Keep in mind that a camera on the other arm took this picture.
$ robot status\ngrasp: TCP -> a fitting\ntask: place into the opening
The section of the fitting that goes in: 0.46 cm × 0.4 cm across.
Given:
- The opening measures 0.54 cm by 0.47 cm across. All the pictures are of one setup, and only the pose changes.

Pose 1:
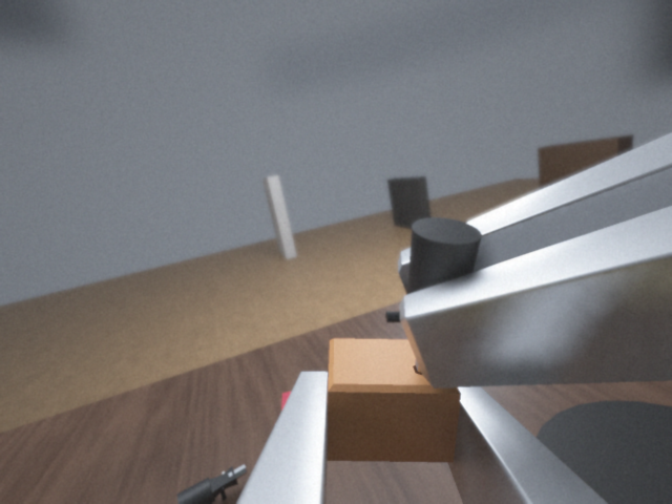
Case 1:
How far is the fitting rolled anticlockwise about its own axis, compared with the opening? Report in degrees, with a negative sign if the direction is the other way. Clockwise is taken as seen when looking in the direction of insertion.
2.3

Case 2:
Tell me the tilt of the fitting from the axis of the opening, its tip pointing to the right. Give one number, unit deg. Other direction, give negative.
-2.6

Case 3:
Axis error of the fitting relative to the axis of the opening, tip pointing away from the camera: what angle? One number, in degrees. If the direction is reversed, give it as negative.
11.2

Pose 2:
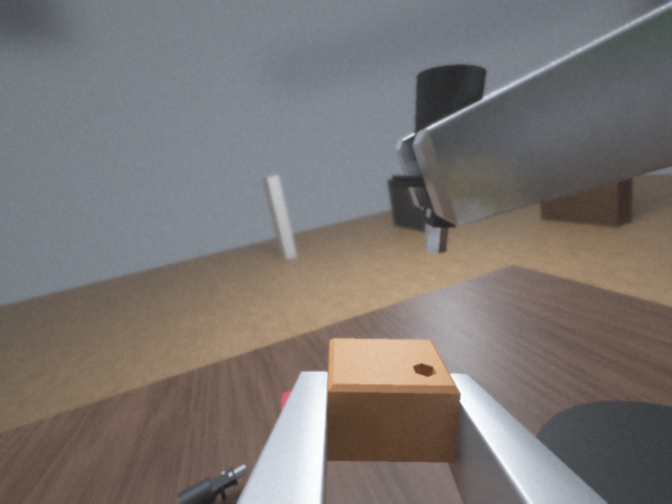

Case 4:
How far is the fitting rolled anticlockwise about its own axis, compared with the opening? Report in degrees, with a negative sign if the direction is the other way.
0.0

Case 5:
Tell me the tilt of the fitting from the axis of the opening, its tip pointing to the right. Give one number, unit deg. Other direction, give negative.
0.0

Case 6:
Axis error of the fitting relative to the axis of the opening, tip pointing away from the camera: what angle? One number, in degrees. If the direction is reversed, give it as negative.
0.0

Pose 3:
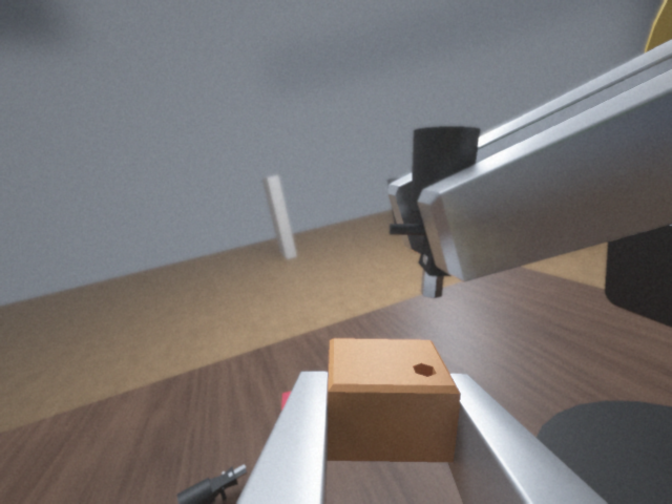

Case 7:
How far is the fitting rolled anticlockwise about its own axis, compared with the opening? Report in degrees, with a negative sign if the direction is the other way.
0.0

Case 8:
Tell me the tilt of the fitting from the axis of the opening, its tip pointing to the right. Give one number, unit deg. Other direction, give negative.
-0.1

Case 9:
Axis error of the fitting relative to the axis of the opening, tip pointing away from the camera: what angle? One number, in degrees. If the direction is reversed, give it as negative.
-0.1
